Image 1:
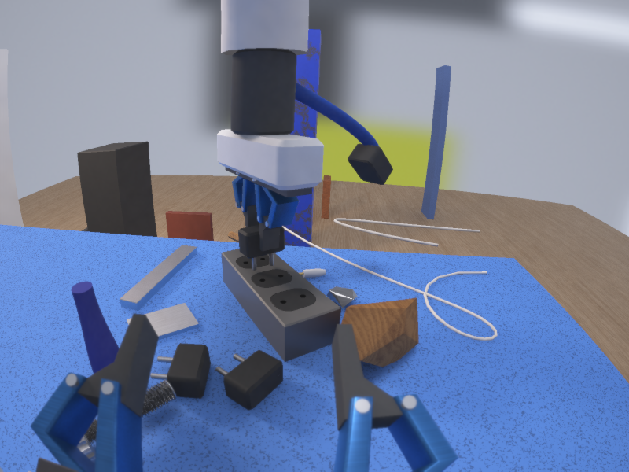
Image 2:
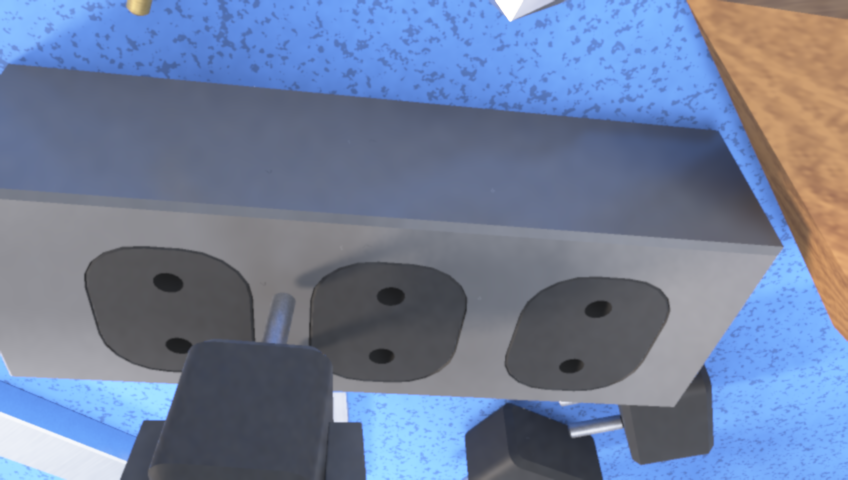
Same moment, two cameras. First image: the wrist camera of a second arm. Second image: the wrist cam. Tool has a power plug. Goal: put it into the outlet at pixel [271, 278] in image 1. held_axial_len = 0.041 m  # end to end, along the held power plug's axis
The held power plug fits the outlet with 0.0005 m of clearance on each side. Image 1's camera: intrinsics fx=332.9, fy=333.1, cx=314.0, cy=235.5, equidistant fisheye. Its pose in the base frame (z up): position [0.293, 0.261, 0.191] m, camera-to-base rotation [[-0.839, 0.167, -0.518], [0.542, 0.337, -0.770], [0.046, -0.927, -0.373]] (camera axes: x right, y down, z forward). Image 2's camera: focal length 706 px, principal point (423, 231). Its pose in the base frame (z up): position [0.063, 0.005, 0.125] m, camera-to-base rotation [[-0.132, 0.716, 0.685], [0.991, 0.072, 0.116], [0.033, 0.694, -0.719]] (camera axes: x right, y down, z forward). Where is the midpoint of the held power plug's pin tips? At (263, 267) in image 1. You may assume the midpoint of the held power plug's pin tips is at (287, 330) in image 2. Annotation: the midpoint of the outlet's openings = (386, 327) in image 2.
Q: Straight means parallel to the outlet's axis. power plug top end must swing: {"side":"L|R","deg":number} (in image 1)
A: {"side":"R","deg":2}

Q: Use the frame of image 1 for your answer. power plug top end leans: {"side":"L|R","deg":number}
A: {"side":"L","deg":2}

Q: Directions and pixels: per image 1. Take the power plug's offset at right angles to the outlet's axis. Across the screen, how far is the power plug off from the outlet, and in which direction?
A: 8 mm to the left

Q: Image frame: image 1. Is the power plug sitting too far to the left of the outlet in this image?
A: Yes

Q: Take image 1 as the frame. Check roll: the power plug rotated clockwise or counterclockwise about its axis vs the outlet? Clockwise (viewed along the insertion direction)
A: counterclockwise

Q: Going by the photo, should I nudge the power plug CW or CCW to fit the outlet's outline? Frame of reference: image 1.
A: Nudge it 3° CW.

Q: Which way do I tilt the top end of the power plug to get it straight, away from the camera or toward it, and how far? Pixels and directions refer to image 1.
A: Toward the camera, 3 degrees

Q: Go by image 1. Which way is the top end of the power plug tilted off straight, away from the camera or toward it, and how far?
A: Away from the camera, 3 degrees

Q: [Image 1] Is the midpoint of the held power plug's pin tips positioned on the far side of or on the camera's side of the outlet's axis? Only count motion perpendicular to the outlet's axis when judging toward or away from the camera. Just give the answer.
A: far side

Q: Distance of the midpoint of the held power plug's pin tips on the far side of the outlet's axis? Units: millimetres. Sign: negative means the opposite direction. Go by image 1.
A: 17
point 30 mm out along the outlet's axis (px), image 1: (271, 248)
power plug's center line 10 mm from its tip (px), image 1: (262, 258)
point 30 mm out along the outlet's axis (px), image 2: (385, 469)
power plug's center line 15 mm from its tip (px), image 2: (272, 397)
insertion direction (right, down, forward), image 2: [-0.03, -0.69, 0.72]
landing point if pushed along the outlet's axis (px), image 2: (288, 321)
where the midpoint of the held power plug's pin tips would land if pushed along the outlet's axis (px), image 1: (263, 269)
